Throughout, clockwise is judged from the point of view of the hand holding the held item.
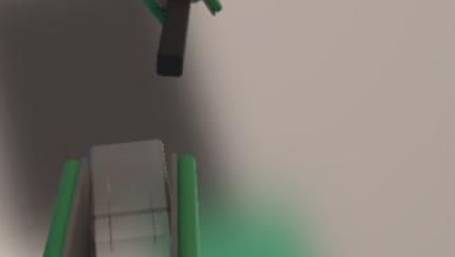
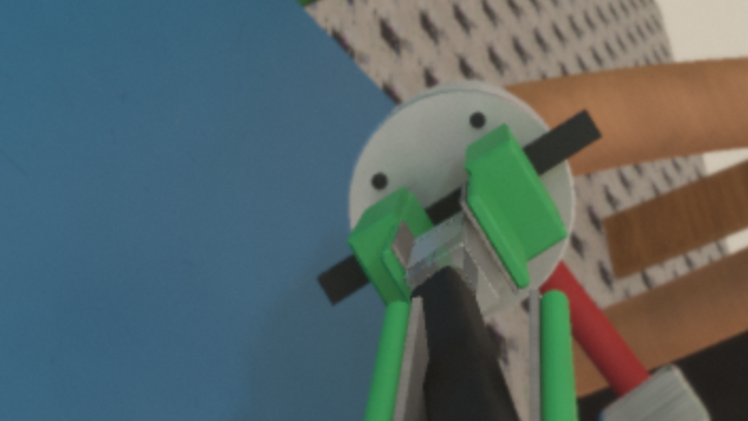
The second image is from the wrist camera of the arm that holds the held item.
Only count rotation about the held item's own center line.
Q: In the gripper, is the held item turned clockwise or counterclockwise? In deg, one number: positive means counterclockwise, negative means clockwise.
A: +32
